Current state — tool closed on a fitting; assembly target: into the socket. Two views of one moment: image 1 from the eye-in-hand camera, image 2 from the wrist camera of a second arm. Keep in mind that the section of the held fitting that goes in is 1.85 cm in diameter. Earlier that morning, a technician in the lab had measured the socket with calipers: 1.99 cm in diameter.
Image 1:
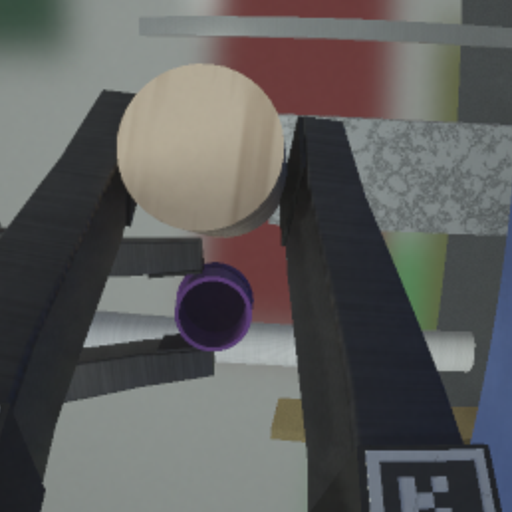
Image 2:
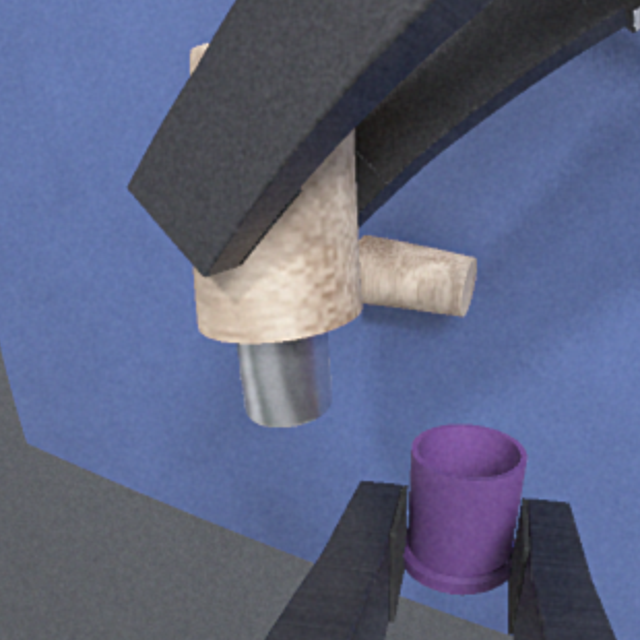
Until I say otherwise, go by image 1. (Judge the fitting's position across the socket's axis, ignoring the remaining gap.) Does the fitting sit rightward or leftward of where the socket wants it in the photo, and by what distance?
Rightward, 4.5 mm
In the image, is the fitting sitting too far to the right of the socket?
Yes
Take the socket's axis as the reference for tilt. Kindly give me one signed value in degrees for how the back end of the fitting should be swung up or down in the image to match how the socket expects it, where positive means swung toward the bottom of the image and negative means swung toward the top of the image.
+1.9°
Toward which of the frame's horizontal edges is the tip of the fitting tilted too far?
Toward the bottom edge
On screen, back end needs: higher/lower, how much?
Lower, 1.9°
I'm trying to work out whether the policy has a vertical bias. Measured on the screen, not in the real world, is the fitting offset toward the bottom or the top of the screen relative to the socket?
Top
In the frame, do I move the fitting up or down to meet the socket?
down
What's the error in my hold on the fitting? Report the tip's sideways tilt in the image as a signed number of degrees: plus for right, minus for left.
3.9°
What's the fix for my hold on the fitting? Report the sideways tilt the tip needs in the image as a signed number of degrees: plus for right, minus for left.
-3.9°
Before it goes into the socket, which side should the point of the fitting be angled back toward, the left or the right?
It should be angled back toward the left.
